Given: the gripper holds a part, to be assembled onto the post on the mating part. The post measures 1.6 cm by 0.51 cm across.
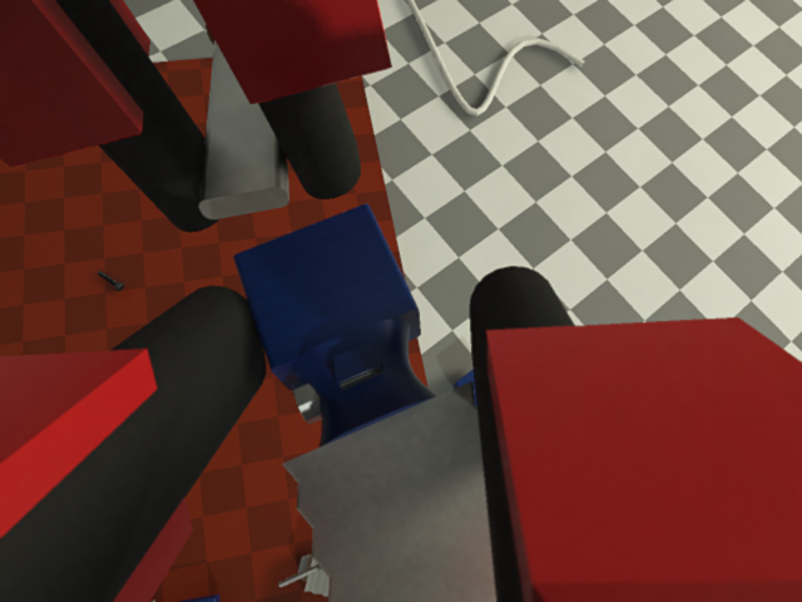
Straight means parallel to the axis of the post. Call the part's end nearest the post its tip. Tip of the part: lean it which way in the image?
Right

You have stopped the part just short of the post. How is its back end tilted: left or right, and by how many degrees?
Right, 16°

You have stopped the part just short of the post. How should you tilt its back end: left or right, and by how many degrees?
Left, 16°

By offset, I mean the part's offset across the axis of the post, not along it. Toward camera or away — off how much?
4.1 mm toward the camera.

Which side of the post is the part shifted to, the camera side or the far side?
The camera side, 4.1 mm.

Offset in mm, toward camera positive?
4.1 mm

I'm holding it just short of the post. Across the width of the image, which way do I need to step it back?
To the left.

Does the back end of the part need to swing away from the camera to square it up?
No

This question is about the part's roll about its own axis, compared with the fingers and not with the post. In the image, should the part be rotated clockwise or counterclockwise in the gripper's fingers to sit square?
counterclockwise
